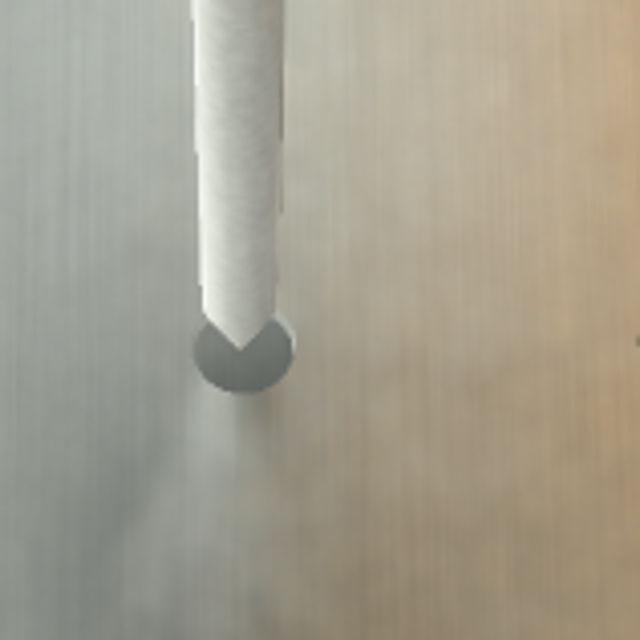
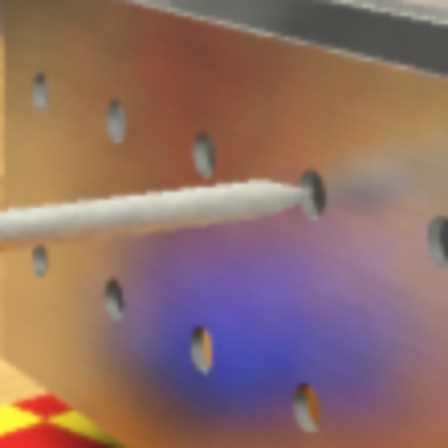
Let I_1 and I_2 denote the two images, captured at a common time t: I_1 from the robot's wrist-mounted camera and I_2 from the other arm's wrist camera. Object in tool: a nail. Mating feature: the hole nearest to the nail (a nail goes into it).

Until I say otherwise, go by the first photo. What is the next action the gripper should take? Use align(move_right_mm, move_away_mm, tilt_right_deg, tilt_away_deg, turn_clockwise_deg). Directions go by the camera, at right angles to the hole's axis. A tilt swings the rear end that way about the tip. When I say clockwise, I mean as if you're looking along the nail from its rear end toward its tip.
align(0.2, 0.0, 0, 0, 0)
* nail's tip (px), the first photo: [240, 343]
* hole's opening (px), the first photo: [243, 345]
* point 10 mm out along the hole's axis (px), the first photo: [242, 260]
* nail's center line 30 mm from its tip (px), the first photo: [239, 43]
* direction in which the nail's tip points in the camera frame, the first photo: [-0.05, 0.30, 0.95]
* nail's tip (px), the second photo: [311, 193]
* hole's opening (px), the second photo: [312, 194]
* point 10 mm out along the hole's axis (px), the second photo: [223, 204]
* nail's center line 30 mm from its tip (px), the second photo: [27, 228]
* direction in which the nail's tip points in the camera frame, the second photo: [0.84, -0.05, 0.54]
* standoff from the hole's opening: 0 mm
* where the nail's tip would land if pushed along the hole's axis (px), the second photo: [312, 192]
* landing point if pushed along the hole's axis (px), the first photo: [240, 344]
